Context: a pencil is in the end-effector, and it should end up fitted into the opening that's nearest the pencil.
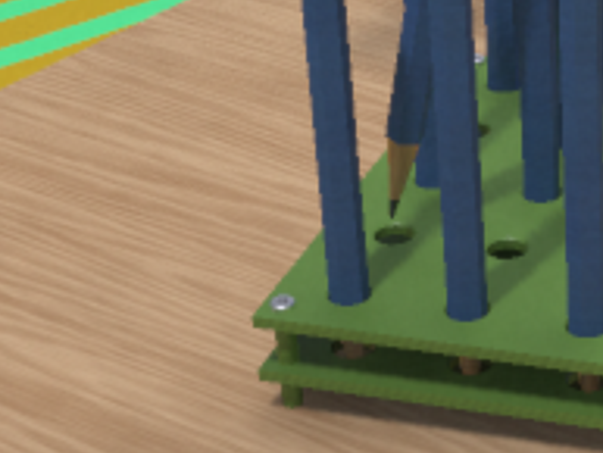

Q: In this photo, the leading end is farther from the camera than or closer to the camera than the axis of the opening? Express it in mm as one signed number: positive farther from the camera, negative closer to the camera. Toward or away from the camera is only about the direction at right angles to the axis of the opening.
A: -3
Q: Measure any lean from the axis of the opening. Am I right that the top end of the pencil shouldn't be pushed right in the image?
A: Yes
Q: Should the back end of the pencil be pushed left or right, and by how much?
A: Left, 11°
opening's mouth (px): x=393, y=233
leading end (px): x=391, y=217
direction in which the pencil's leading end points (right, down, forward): [-0.22, 0.86, 0.47]
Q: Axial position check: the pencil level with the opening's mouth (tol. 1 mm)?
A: no
